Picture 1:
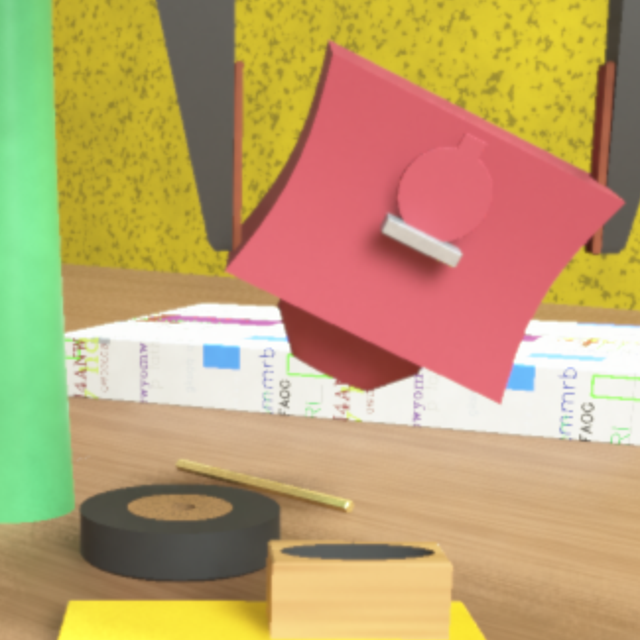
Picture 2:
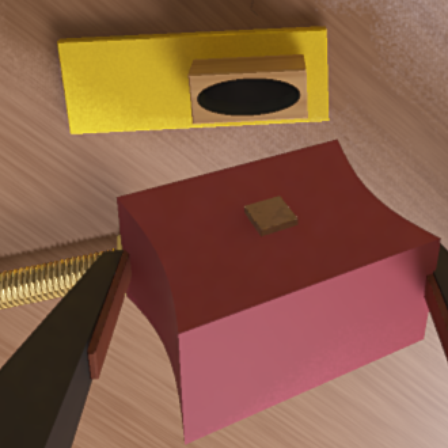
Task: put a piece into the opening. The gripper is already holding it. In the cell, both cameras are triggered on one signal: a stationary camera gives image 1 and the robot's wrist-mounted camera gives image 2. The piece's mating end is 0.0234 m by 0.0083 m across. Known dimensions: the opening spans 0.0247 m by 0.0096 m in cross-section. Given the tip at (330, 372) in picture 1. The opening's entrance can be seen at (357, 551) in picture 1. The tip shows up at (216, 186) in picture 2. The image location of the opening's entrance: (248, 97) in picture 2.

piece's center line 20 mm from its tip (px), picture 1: (396, 252)
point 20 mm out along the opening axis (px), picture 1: (362, 428)
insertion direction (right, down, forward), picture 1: [-0.01, 0.97, 0.24]
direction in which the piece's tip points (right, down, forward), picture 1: [-0.43, 0.82, 0.38]
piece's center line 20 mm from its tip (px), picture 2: (259, 250)
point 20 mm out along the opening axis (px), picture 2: (246, 129)
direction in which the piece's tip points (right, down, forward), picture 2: [-0.46, -0.40, 0.79]
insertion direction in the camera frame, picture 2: [-0.04, -0.29, 0.96]
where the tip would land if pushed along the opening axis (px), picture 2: (225, 128)
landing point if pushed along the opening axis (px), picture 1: (324, 565)

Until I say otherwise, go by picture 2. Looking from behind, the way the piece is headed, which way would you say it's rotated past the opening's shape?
Clockwise.

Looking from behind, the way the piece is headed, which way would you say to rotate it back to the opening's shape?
Counterclockwise.

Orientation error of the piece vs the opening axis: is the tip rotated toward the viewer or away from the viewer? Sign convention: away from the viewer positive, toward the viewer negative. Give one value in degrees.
-7

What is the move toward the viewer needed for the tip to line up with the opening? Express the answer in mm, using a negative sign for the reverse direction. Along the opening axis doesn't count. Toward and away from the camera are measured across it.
9

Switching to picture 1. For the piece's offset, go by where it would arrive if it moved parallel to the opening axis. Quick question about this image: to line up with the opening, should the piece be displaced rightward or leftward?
It should be displaced rightward.

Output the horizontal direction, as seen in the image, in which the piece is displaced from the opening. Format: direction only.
left
